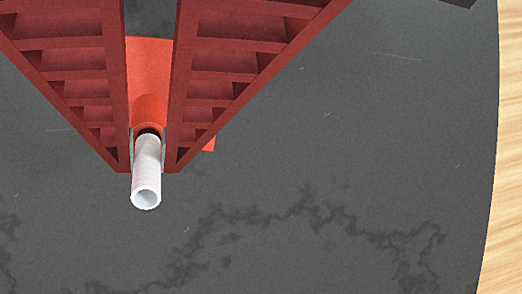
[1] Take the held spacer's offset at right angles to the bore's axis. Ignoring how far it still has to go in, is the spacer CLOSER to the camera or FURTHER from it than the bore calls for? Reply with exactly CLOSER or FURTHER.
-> FURTHER
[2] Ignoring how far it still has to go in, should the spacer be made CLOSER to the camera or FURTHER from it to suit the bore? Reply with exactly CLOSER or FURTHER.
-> CLOSER
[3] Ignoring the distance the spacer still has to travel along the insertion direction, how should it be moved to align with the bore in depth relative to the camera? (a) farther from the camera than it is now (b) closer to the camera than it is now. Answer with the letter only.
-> b
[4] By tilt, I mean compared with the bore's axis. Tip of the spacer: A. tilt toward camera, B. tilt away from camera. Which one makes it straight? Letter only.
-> B
